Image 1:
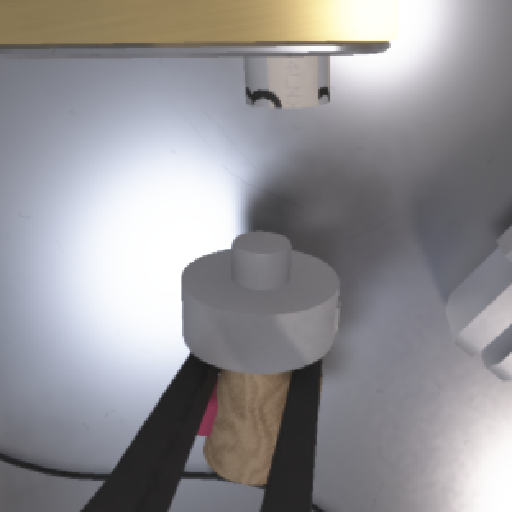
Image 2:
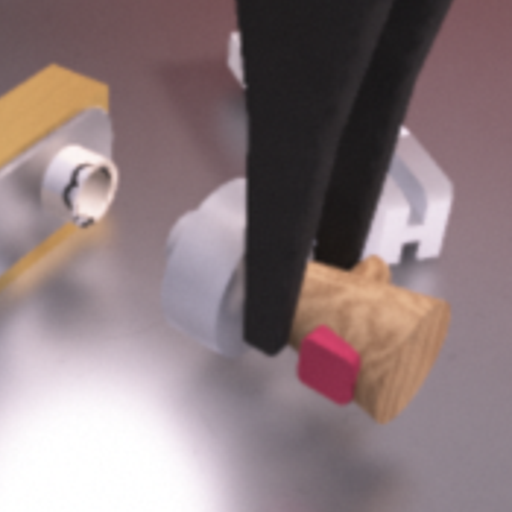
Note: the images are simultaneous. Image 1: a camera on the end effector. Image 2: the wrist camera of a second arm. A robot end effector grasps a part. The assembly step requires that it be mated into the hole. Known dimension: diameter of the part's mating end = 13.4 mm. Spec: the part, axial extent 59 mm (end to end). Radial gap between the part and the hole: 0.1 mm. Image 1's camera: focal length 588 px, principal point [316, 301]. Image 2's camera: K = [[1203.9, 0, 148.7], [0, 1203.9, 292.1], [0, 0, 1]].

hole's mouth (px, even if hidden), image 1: [288, 101]
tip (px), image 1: [261, 242]
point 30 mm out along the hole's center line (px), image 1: [292, 239]
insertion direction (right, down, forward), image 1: [-0.01, -0.90, -0.44]
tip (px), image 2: [183, 237]
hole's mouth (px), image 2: [95, 193]
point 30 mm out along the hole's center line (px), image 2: [201, 241]
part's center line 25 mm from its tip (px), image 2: [275, 288]
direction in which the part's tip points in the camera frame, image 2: [-0.77, -0.45, 0.46]
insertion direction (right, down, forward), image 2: [-0.82, -0.39, 0.42]
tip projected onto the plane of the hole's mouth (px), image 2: [78, 190]
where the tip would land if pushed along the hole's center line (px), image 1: [253, 105]

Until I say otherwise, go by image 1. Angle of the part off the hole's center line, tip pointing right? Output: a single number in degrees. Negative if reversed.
5

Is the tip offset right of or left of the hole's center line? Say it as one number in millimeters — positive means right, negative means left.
-7.0

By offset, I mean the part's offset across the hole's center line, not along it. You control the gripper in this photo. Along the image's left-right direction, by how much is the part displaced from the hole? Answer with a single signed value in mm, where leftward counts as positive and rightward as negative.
+7.0 mm

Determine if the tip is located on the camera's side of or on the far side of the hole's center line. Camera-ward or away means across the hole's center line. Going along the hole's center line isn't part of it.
camera's side

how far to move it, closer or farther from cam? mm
farther, 3.6 mm

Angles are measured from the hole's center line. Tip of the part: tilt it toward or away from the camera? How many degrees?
Away, 2°

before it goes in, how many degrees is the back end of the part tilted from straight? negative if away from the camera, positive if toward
-2°

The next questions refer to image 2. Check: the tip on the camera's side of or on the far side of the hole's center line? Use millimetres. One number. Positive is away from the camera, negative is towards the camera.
-7.8
